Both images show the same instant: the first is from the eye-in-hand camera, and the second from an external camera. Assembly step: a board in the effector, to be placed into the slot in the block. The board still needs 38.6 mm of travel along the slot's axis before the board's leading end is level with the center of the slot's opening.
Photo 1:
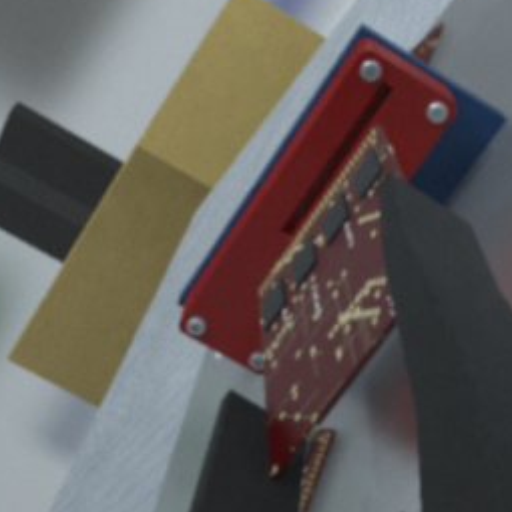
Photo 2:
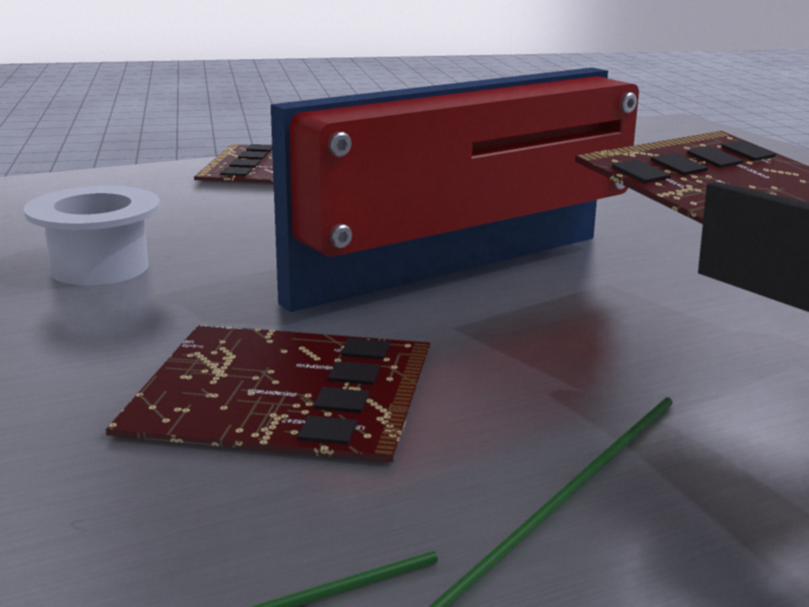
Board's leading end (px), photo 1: (318, 209)
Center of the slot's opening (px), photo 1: (335, 162)
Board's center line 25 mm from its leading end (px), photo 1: (329, 264)
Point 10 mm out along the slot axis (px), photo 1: (335, 175)
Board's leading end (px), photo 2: (651, 144)
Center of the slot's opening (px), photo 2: (551, 137)
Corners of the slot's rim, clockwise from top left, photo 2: (473, 143), (621, 120), (620, 132), (472, 156)
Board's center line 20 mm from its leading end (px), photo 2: (711, 171)
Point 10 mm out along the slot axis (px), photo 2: (574, 144)
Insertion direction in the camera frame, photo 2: [-0.58, -0.32, 0.75]
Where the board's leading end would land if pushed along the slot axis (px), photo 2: (551, 119)
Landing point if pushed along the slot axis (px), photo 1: (320, 154)
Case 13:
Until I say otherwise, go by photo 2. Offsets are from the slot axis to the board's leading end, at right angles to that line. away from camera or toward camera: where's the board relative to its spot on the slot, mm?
toward camera, 2 mm
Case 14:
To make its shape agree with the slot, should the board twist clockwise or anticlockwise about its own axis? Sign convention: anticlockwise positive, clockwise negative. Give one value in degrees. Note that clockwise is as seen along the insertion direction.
1
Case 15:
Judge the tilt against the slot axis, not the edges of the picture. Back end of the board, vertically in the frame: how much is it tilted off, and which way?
8°, down
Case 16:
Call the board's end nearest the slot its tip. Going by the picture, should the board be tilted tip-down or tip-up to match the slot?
tip-down
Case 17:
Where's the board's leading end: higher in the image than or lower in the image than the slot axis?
Higher
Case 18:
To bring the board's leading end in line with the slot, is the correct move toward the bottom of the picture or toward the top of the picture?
Down
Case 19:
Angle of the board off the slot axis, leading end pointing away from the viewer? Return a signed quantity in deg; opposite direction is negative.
-3
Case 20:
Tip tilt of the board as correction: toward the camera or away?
As correction, the tip should be tilted 3° away from the camera.
